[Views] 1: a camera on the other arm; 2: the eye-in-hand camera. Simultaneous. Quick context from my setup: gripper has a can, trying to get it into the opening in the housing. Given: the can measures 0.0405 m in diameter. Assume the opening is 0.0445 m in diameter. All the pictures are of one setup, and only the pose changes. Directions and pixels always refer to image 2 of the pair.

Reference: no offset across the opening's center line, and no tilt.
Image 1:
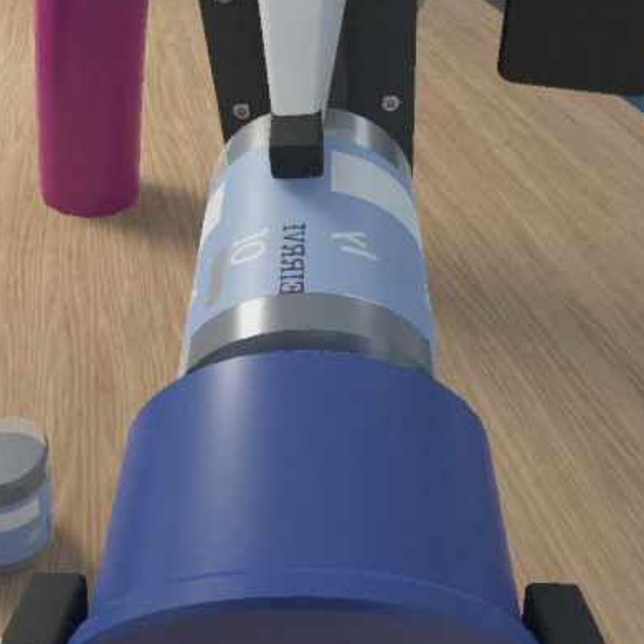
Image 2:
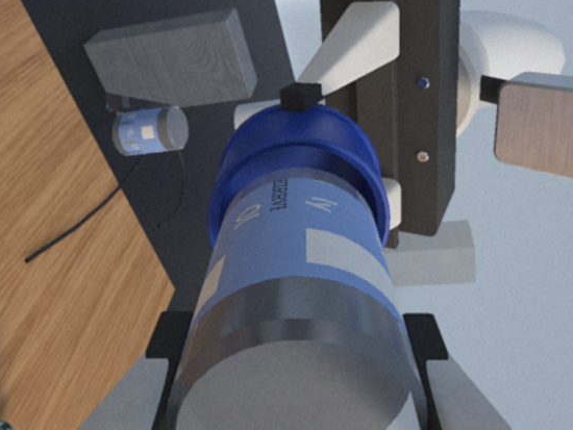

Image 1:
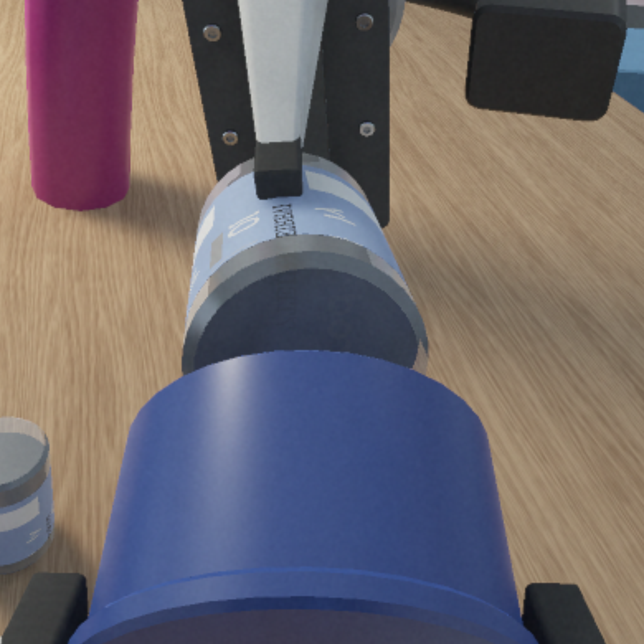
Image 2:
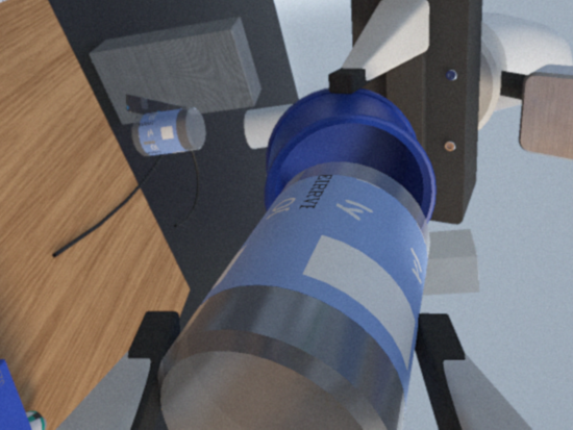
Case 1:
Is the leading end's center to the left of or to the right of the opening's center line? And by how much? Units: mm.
1.6 mm left
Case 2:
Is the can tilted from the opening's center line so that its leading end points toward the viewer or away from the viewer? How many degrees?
2 degrees toward

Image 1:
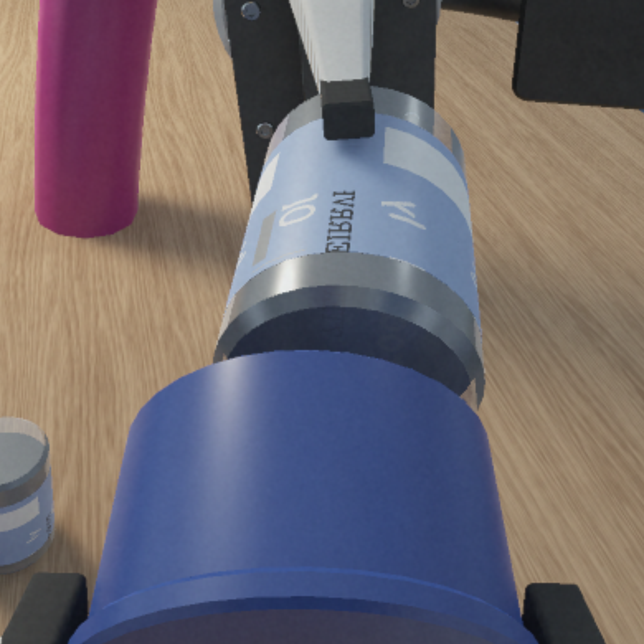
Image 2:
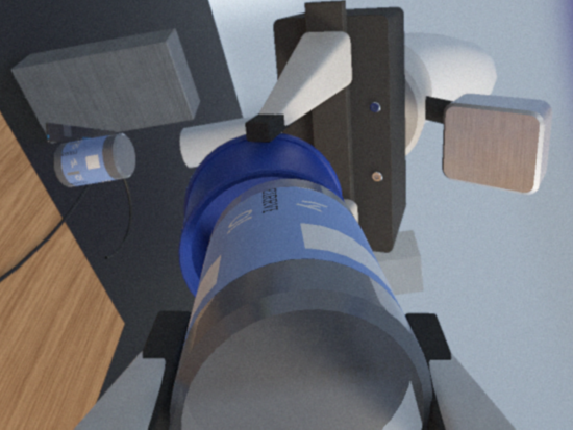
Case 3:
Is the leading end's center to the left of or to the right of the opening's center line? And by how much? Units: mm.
4.6 mm right
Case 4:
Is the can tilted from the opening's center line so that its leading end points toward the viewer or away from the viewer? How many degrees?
5 degrees away
